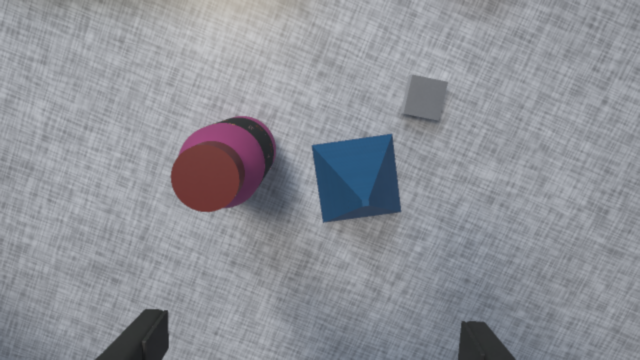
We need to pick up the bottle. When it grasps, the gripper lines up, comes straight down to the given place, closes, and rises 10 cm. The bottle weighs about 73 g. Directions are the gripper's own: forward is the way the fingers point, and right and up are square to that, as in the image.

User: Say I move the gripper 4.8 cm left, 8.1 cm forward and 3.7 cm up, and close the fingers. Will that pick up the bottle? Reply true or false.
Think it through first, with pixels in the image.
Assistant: Open fingertips: (116, 161) and (310, 168)
Their height above the table: 7.5 cm
Way in: clear.
The fingers overlap it by 2.1 cm from their tips.
Width at the pads: 3.1 cm
Once gripped, the pads press on it about 25° from head-on.
Weight: about 73 g
Center of mass: (229, 159), 0.2 cm horizontally from the middle of where it's gripped
The pads can hold that.
Answer: true

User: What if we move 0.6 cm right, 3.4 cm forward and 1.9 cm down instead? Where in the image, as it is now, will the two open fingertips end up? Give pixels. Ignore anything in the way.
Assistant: (214, 332) and (446, 341)

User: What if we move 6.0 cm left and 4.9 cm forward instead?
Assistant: (57, 263) and (276, 271)

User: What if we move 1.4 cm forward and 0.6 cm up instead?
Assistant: (181, 290) and (449, 300)

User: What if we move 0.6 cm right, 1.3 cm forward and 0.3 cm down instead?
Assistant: (199, 319) and (466, 329)
